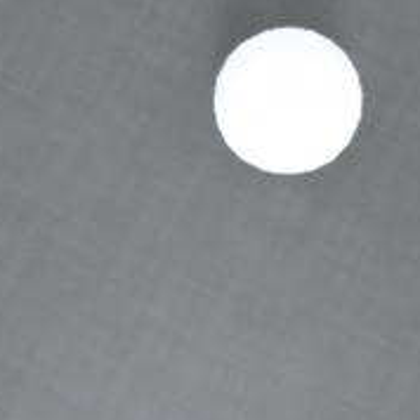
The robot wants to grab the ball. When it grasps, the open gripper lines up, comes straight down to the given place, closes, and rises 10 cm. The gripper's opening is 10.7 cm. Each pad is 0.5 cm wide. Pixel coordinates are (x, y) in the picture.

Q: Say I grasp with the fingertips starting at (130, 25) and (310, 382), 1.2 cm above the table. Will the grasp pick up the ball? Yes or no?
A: No
